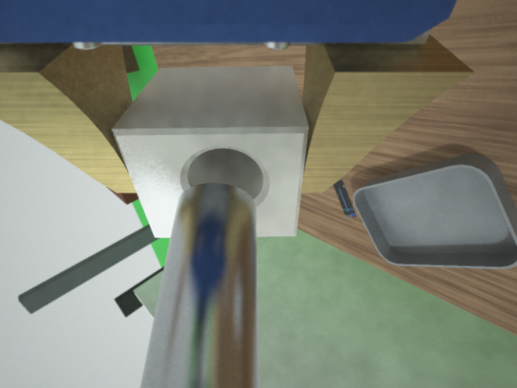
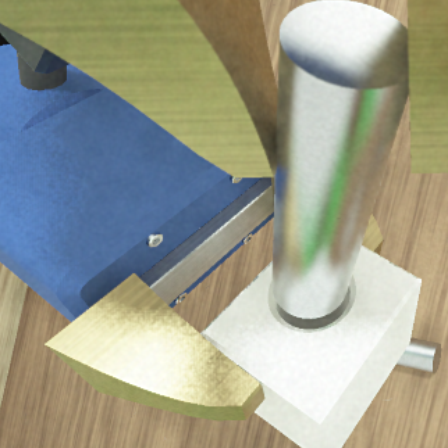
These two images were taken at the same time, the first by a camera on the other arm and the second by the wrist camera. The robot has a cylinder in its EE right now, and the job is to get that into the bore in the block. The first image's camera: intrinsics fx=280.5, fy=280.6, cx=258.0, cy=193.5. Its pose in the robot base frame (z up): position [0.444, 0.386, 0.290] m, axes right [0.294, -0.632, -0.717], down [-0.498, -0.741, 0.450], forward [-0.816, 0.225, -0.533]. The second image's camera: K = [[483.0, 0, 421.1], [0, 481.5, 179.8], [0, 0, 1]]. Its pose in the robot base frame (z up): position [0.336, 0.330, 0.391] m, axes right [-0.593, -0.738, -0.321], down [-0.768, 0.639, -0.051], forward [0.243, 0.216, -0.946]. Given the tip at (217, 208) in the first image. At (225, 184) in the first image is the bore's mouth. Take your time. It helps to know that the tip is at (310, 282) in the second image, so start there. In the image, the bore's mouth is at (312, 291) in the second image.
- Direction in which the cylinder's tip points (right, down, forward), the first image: [-0.02, -0.78, 0.63]
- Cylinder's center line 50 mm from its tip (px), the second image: (326, 191)
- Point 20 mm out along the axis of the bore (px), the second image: (308, 258)
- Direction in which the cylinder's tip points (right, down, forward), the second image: [-0.25, 0.60, 0.76]
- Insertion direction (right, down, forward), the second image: [-0.10, 0.67, 0.74]
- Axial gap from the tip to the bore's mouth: 10 mm
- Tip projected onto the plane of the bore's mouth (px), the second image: (312, 297)
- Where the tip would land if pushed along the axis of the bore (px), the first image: (220, 187)
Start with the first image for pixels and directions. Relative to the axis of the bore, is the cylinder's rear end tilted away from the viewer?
Yes
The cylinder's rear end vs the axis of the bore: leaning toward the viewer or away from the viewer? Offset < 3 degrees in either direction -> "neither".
Away
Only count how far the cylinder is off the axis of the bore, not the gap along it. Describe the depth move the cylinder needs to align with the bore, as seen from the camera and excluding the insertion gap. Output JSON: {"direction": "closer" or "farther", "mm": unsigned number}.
{"direction": "closer", "mm": 2}
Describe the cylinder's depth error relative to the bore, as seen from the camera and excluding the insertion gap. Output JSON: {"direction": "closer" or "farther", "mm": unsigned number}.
{"direction": "farther", "mm": 2}
